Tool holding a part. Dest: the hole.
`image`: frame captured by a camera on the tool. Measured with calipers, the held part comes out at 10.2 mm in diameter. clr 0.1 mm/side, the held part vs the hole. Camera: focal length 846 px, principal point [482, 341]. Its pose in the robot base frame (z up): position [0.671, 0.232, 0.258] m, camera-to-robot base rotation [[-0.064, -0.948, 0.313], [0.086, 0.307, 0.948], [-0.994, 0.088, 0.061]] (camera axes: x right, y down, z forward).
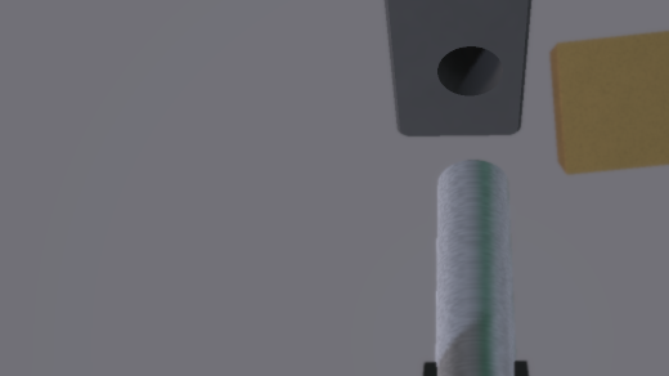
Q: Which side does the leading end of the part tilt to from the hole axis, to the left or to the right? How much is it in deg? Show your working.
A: Leading end at [473, 179]
30 mm back along its center line: [476, 360]
If it were straight, that would be at [480, 366]
The difference has a component of 3.7 px to the left
At about 7.93 px/mm, that's 3.7 / 7.93 = 0.5 mm
Its tail end leans asin(0.5 / 30) = 1° that way, so its leading end points to the right
So: right, 1 degree

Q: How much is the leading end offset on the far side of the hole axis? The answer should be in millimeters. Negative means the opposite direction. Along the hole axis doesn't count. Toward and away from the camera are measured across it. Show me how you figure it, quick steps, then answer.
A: Leading end at [473, 179], hole at [470, 71]
Gap along the axis ≈ 23.6 mm
Pushed straight in, it lands at [468, 60]
Its miss has a component of 11.4 px nearer to the camera
Scale that way ≈ 4.81 px/mm
Offset = 11.4 / 4.81 = 2.4 mm
So: -2.4

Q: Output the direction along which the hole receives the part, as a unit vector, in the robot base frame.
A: [0.98, 0.18, -0.01]

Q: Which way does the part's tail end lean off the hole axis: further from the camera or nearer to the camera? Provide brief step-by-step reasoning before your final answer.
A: Leading end at [473, 179]
30 mm back along its center line: [476, 360]
If it were straight, that would be at [480, 366]
The difference has a component of 5.0 px nearer to the camera
At about 3.59 px/mm, that's 5.0 / 3.59 = 1.4 mm
Its tail end leans asin(1.4 / 30) = 3° that way, so its leading end points further from the camera
So: nearer
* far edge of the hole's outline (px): [471, 95]
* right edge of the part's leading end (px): [501, 178]
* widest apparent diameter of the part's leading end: 56 px
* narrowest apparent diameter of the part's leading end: 38 px
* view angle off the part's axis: 48 degrees
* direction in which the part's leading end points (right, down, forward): [-0.02, -0.86, 0.52]
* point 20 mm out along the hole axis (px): [473, 170]
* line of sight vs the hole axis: 44 degrees
